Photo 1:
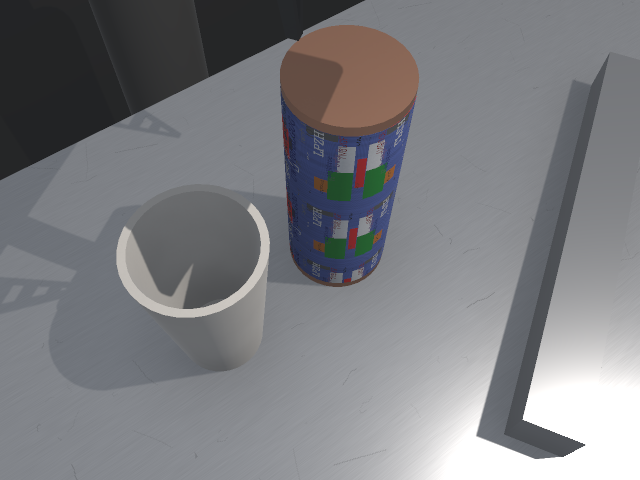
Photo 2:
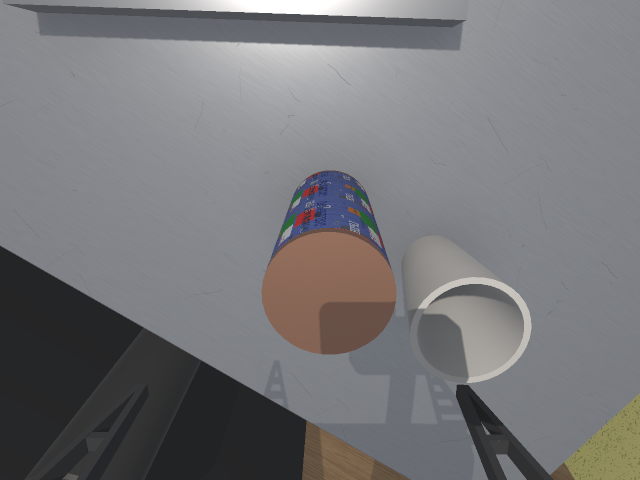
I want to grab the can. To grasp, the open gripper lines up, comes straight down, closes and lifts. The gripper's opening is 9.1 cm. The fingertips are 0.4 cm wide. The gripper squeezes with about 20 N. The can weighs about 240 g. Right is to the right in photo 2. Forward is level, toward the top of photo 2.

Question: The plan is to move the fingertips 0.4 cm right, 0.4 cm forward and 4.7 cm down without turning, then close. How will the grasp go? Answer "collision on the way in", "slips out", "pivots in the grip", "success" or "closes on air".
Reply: closes on air

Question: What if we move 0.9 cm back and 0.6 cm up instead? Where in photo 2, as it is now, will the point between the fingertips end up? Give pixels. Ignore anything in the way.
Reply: (299, 428)

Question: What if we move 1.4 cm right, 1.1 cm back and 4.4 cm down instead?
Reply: (343, 343)

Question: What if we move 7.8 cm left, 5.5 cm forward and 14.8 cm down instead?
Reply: (180, 142)

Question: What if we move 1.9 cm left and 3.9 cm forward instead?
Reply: (228, 266)

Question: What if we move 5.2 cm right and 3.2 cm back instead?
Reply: (467, 478)

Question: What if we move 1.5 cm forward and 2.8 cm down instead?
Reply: (305, 301)

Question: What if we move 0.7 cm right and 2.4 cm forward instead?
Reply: (325, 318)

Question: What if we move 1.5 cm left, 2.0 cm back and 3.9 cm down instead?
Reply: (269, 370)
